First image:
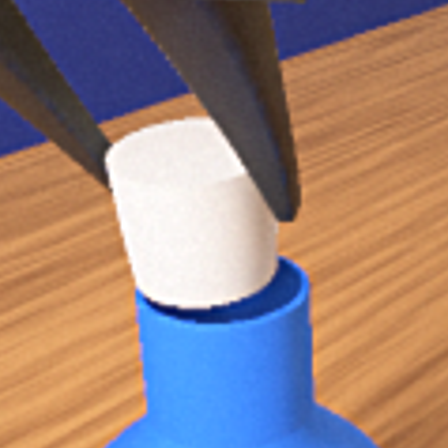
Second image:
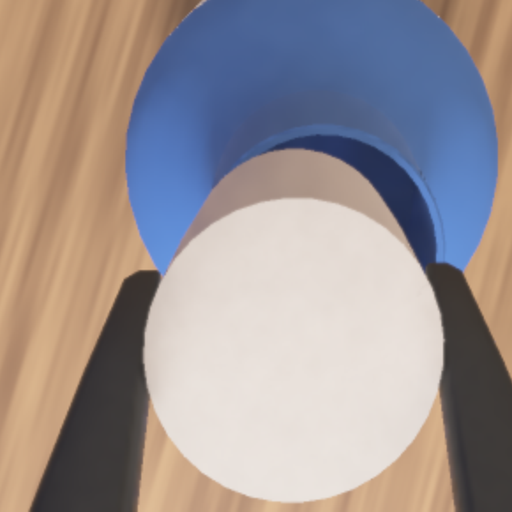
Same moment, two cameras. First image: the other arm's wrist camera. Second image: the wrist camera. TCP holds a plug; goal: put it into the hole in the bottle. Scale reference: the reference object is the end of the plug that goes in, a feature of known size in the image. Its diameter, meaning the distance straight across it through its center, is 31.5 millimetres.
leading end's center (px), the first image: [205, 270]
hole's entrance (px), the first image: [222, 284]
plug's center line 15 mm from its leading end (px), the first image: [198, 203]
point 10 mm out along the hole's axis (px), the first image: [219, 239]
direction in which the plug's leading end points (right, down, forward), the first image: [0.09, 0.91, 0.41]
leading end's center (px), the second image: [293, 252]
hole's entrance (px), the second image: [322, 251]
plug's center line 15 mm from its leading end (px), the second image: [294, 302]
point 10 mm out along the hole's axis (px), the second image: [325, 278]
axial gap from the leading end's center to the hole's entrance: 2.1 mm
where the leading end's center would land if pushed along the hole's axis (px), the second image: [293, 247]
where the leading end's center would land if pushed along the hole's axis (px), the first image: [206, 279]
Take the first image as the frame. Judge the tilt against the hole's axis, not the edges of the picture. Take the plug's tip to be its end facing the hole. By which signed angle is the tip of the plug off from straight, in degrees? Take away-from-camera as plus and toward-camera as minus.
+3°
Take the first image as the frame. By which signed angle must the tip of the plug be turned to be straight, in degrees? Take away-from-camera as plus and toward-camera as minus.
-3°
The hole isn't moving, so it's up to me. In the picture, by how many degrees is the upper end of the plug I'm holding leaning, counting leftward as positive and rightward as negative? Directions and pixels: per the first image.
2°
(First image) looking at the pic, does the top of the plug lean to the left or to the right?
left
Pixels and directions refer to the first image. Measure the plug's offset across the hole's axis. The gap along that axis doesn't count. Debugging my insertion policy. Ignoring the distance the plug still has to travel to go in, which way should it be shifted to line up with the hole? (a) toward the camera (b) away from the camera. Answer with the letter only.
a
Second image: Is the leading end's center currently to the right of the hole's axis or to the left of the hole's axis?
left
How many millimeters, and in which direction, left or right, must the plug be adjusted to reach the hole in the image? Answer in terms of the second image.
4.1 mm, right
